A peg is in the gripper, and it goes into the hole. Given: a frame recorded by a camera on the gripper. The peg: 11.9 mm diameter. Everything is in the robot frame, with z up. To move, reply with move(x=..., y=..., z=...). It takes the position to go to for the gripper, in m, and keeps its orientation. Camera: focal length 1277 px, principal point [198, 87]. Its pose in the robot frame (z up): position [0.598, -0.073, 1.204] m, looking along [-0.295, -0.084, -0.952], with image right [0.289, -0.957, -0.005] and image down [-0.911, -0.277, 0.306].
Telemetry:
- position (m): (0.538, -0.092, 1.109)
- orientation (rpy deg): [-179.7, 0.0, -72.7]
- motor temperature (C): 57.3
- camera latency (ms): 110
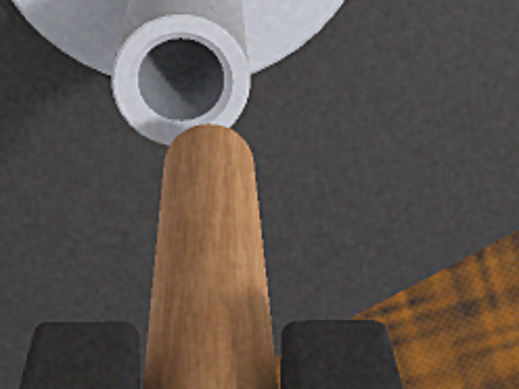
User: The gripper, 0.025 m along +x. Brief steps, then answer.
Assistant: Now at (0.538, -0.092, 1.109)
Move by (0.025, 0.000, 0.000)
x: 0.538 + 0.025 = 0.563
y: -0.092 + 0.000 = -0.092
z: 1.109 + 0.000 = 1.109
So: move(x=0.563, y=-0.092, z=1.109)
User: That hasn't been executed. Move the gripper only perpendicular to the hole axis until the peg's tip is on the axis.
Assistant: move(x=0.544, y=-0.086, z=1.109)
